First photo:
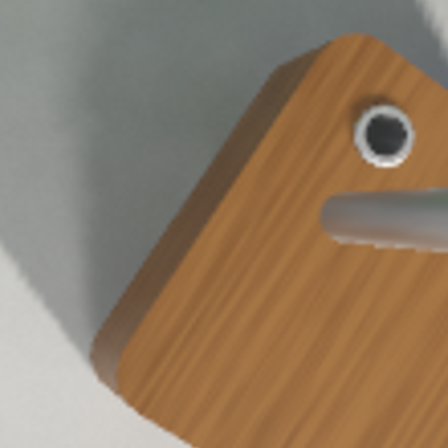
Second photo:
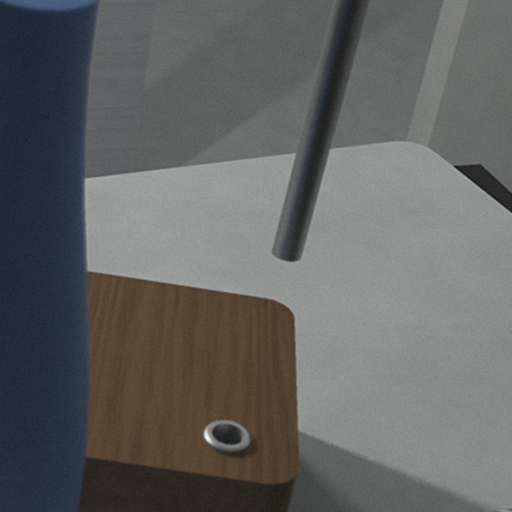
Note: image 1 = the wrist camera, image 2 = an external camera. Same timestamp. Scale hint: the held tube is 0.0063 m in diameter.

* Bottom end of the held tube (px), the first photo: (343, 217)
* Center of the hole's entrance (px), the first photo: (385, 134)
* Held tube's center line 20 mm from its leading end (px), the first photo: (383, 218)
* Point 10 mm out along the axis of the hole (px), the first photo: (406, 130)
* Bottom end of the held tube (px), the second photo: (286, 253)
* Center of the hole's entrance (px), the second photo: (227, 434)
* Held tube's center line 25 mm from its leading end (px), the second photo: (314, 144)
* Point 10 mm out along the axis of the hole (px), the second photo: (235, 396)
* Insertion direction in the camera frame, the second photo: [-0.14, 0.83, 0.54]
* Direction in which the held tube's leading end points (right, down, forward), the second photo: [-0.17, 0.85, 0.50]
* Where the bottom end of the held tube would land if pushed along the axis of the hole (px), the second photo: (258, 380)
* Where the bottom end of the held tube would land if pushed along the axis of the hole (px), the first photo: (282, 219)

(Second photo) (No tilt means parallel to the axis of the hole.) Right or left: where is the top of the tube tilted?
right

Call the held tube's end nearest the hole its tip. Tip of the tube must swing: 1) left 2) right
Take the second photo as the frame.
2

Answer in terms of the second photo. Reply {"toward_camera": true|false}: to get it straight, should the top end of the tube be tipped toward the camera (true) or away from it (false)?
{"toward_camera": true}

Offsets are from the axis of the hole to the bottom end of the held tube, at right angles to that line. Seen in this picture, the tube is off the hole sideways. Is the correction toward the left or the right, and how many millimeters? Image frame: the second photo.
Toward the left, 3.9 mm

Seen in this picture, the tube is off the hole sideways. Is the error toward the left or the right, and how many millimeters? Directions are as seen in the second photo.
Toward the right, 3.9 mm

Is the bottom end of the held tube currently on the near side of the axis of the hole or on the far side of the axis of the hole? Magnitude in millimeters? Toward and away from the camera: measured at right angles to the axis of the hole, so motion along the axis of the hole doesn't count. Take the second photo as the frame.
20.4 mm to the far side

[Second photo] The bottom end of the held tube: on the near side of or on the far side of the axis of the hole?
Far side

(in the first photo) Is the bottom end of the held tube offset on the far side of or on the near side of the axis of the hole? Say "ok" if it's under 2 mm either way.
Near side

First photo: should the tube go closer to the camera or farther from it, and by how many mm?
farther from the camera, 17.9 mm
